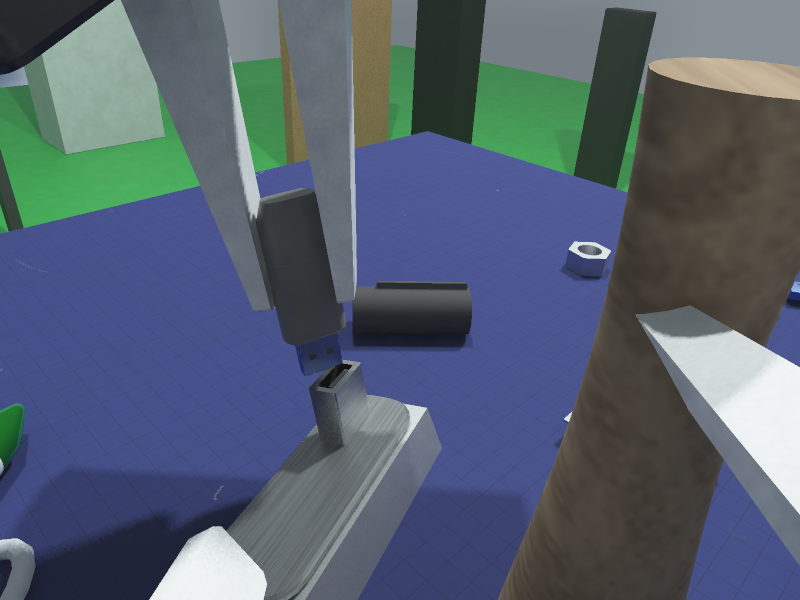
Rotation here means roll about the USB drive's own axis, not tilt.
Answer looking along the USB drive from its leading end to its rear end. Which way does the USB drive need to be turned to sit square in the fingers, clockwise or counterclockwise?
counterclockwise
